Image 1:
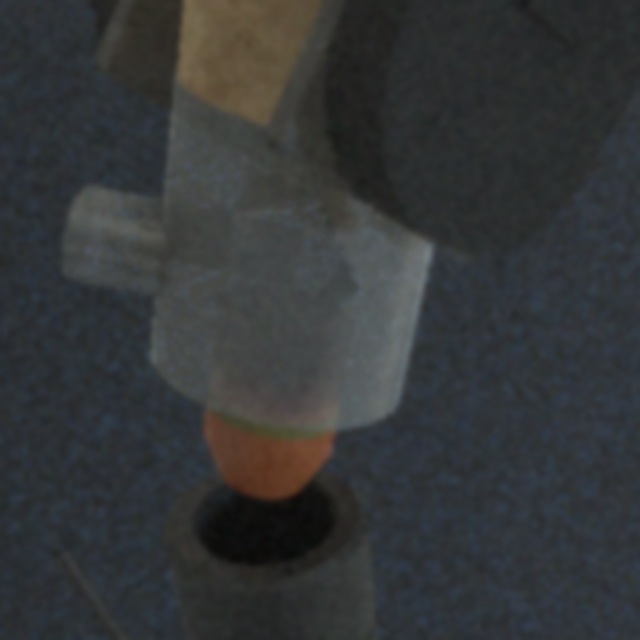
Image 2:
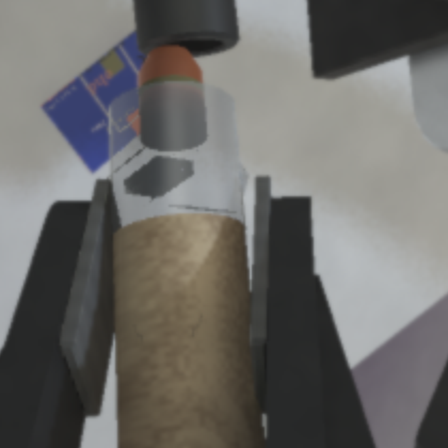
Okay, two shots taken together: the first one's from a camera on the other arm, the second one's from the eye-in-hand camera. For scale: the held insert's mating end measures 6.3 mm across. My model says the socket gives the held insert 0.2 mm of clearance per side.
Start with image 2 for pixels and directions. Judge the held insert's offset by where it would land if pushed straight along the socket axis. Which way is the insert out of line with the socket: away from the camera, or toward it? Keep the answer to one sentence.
It is out of line toward the camera.
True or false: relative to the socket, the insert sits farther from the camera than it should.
False
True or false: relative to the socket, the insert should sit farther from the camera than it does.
True
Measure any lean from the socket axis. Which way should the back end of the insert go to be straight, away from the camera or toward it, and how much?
Away from the camera, 17 degrees.
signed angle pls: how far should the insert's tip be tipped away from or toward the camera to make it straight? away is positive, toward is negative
-17°
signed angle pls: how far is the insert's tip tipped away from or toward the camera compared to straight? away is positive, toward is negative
+17°
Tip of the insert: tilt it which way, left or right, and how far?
2° to the left
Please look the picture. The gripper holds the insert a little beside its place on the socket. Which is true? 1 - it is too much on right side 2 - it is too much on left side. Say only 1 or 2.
2
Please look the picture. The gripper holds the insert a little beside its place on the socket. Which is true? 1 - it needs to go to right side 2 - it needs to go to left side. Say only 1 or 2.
1
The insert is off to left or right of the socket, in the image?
Left
